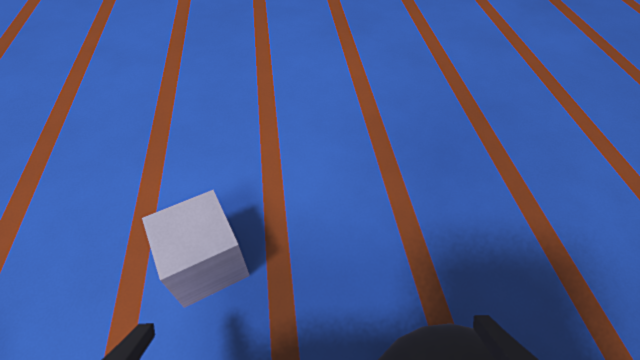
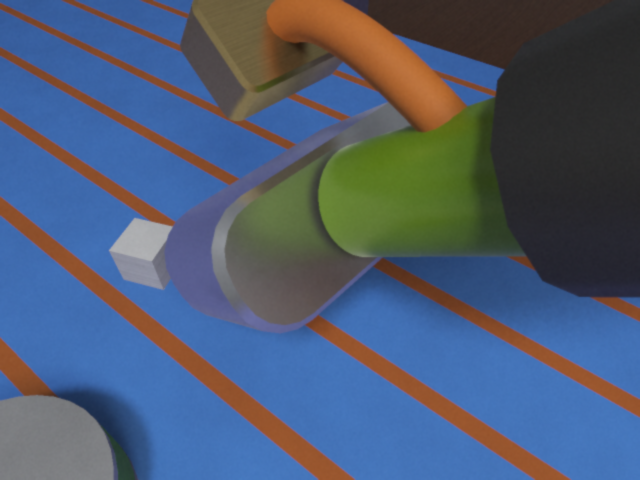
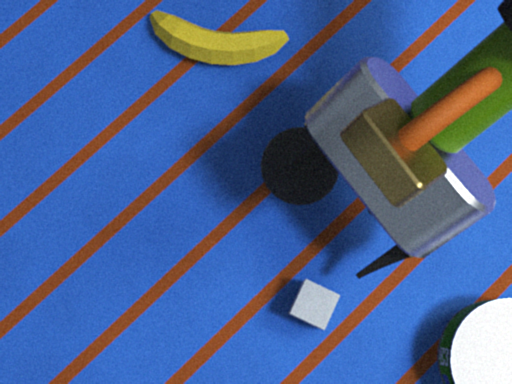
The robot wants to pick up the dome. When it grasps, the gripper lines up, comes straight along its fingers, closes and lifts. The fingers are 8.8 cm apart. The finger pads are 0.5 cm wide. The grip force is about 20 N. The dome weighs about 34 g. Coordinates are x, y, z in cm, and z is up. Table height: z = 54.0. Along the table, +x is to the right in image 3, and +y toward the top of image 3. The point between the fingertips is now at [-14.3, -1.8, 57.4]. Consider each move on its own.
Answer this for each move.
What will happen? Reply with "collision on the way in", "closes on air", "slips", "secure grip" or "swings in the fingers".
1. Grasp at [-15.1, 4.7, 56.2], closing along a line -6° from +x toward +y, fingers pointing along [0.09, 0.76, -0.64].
slips
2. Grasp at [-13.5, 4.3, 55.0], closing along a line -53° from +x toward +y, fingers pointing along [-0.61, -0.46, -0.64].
slips
